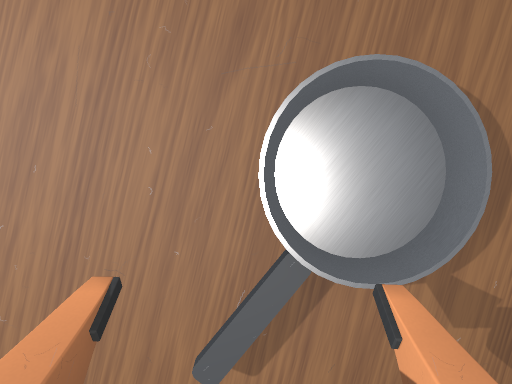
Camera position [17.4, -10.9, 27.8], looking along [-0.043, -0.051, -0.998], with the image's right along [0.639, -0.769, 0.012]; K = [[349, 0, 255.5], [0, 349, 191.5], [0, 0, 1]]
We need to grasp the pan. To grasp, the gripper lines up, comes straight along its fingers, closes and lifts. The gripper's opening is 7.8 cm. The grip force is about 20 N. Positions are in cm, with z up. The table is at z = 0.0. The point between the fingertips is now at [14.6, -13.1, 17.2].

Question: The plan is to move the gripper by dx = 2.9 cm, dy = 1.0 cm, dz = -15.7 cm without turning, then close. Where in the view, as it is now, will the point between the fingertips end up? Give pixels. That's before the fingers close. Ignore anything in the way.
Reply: [264, 177]

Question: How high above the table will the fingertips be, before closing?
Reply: 1.5 cm

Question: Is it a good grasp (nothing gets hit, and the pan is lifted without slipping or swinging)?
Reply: No
